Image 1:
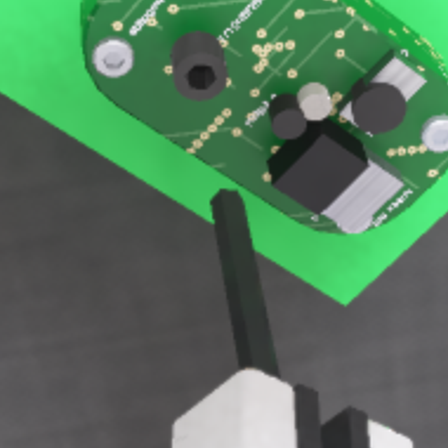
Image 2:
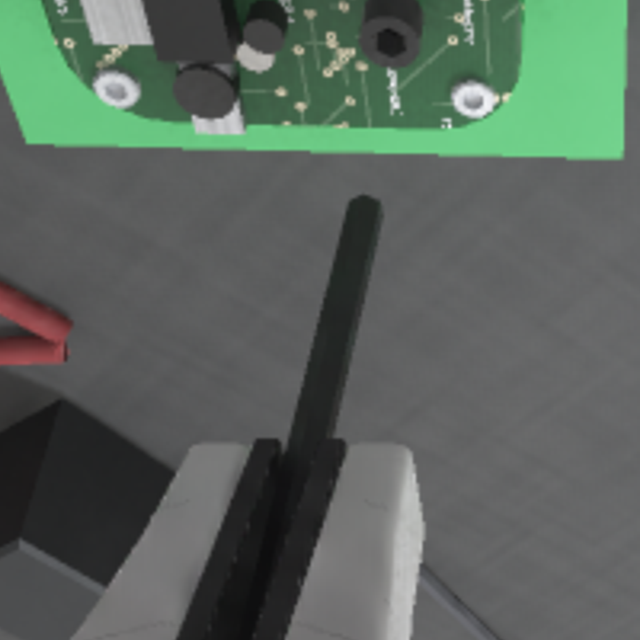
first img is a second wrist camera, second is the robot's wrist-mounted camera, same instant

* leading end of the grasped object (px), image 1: (226, 199)
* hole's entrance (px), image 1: (200, 77)
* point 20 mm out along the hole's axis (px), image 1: (217, 177)
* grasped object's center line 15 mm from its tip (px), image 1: (246, 303)
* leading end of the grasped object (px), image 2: (366, 206)
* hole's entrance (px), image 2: (389, 43)
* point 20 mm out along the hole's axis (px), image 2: (370, 168)
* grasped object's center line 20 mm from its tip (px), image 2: (330, 358)
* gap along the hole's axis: 24.7 mm
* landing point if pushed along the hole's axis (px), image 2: (390, 48)
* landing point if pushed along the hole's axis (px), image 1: (204, 73)
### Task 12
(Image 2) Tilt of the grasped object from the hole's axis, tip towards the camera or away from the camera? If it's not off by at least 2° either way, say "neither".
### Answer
neither
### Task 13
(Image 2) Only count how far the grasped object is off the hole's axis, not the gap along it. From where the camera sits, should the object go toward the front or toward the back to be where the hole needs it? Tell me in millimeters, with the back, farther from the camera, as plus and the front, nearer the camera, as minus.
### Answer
-0.6 mm
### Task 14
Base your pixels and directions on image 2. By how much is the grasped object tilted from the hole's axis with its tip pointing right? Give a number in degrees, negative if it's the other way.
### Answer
3.2
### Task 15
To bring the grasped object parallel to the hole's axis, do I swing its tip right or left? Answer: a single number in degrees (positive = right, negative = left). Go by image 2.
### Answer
-3.2
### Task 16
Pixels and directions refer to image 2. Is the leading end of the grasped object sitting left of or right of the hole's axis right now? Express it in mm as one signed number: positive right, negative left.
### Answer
0.2
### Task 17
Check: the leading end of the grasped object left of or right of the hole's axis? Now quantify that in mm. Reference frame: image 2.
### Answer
0.2 mm right
